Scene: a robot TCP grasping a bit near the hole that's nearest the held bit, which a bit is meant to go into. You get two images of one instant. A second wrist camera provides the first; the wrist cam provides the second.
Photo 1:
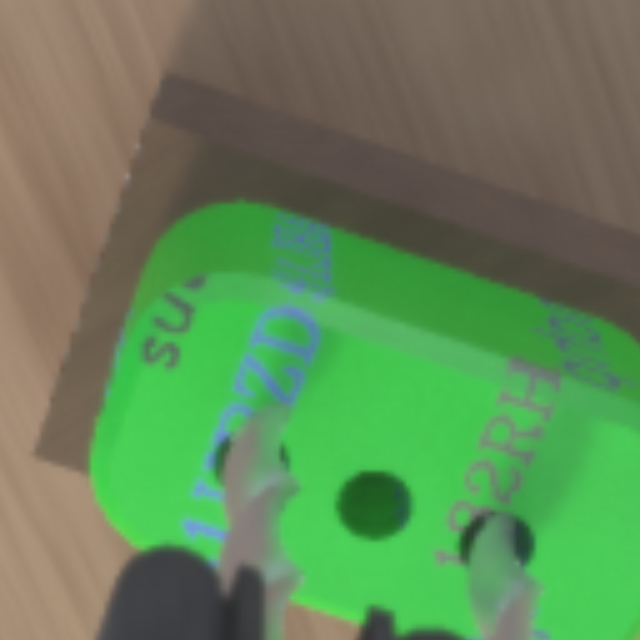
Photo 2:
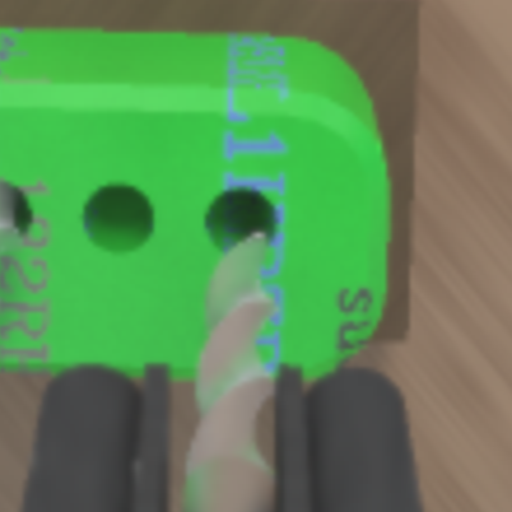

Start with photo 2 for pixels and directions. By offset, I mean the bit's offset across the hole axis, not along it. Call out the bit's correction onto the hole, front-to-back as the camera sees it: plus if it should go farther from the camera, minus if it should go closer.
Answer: -3.6 mm

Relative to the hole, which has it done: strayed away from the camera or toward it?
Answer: away
